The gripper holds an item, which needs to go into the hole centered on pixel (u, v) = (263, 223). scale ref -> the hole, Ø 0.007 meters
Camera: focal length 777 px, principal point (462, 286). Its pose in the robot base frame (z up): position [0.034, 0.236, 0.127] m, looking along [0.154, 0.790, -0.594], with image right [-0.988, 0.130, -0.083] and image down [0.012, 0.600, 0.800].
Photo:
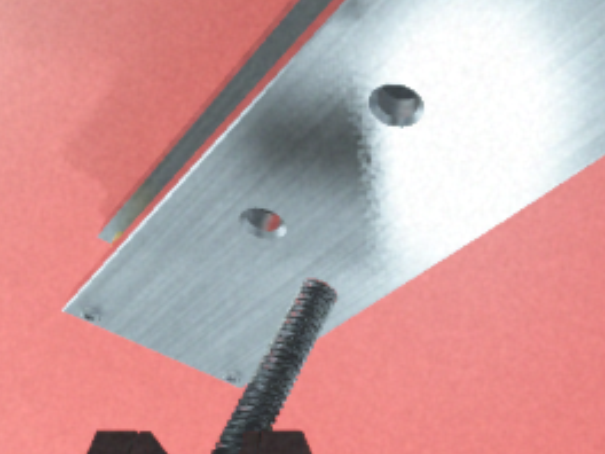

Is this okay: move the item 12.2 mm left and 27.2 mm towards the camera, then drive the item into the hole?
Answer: Not yet. That move goes the wrong way. Swing the item's back end 12° right and 5° towards the camera, pivoting on its leading end. Move the item 12.2 mm left and 27.2 mm away from the camera. Then guide it straight in.

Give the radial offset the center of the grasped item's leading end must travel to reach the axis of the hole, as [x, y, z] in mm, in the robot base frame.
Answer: [23.2, 18.6, 0.0]

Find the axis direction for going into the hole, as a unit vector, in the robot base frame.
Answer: [0.00, 0.00, -1.00]

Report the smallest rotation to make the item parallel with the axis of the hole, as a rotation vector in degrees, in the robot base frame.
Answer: [-1, -13, 0]

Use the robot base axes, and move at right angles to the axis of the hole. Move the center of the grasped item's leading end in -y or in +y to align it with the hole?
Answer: +y
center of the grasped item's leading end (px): (320, 289)
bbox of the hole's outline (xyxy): [245, 212, 280, 235]
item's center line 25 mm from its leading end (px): (244, 435)
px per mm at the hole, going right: 5.2
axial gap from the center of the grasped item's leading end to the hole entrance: 30.4 mm
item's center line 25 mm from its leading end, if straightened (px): (284, 441)
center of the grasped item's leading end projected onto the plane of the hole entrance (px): (353, 149)
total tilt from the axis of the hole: 13°
